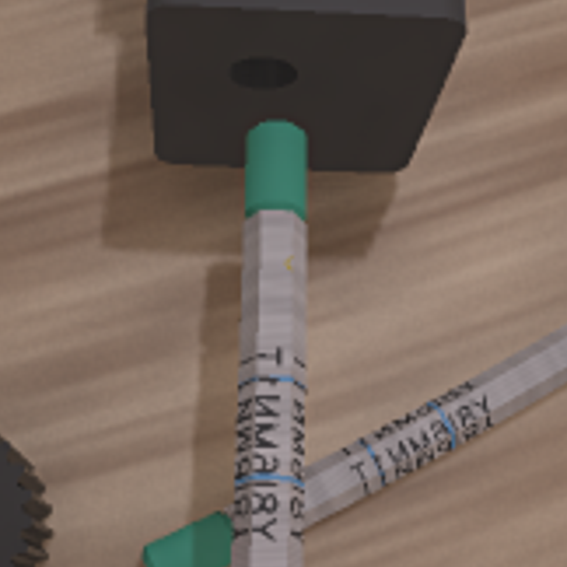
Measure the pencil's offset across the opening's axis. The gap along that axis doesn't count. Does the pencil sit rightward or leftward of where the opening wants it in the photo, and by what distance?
Rightward, 1.9 mm
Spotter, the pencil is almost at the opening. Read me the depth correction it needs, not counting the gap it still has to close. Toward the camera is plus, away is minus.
+3.6 mm
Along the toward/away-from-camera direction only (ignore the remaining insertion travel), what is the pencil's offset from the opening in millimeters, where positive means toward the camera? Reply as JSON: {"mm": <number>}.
{"mm": -3.6}
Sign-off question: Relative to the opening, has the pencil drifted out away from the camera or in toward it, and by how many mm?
Out away from the camera, 3.6 mm
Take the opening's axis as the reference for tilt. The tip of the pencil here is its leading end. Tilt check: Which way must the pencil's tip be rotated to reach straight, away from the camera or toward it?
The tip must be rotated 7.7° toward the camera.
